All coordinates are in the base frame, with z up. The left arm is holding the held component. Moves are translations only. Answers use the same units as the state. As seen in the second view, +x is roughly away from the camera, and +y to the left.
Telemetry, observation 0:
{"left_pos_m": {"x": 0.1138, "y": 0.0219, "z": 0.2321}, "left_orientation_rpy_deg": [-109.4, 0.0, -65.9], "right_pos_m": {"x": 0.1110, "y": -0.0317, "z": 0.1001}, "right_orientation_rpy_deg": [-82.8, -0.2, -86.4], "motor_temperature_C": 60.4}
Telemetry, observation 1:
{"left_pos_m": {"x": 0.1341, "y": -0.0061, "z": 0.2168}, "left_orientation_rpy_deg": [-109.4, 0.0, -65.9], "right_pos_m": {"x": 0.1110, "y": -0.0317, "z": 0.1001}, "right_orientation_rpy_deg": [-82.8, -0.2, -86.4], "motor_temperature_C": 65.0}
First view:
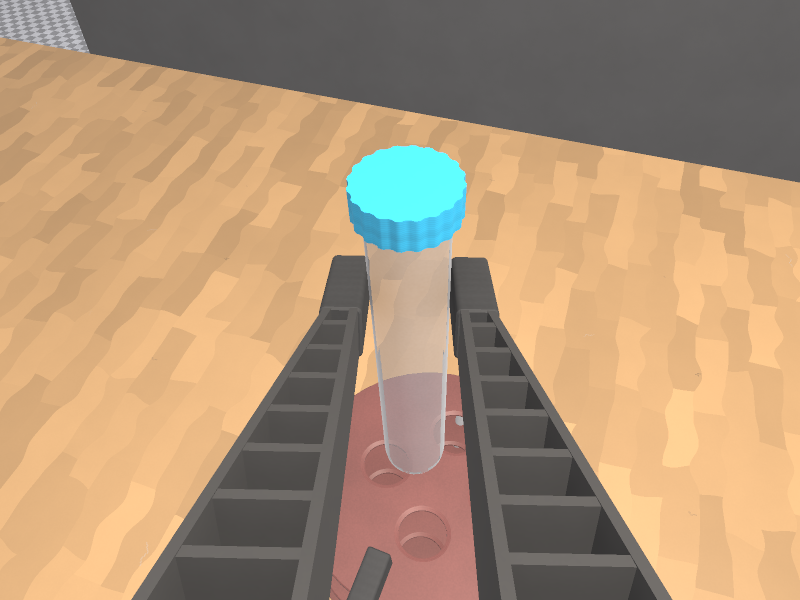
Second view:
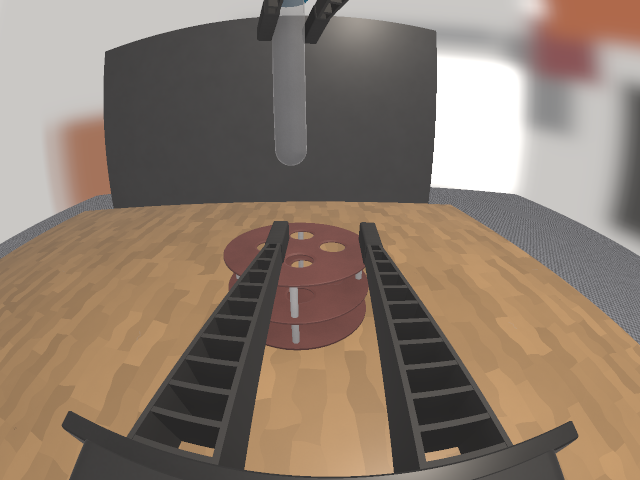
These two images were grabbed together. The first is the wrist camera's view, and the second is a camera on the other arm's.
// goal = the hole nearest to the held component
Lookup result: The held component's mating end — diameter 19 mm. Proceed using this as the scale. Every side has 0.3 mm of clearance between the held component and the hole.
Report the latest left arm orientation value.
[-109.4, 0.0, -65.9]
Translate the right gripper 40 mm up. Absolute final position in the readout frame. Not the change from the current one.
{"x": 0.1110, "y": -0.0317, "z": 0.1401}
